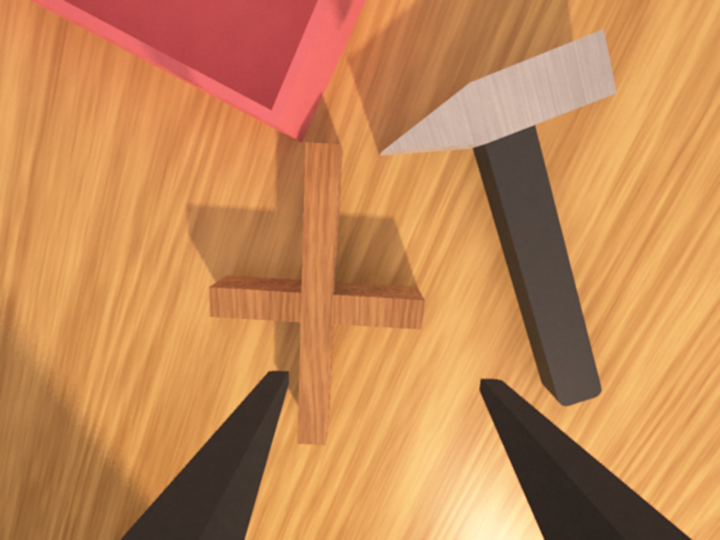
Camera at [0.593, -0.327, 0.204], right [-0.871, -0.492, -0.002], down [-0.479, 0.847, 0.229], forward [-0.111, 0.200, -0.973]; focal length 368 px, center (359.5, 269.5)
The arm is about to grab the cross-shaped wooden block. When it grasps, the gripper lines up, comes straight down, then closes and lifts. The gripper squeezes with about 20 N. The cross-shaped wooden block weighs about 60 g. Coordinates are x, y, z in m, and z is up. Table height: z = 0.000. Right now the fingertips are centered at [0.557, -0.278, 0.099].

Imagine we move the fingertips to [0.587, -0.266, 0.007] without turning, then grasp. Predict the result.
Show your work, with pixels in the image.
Open fingertips: [261, 286] and [370, 290]
Their height above the table: 0.007 m
Way in: a finger hits the cross-shaped wooden block at [243, 298].
Answer: A finger hits the cross-shaped wooden block on the way in.

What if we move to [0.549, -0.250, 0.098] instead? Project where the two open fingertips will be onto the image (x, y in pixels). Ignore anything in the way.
[271, 452] and [450, 459]
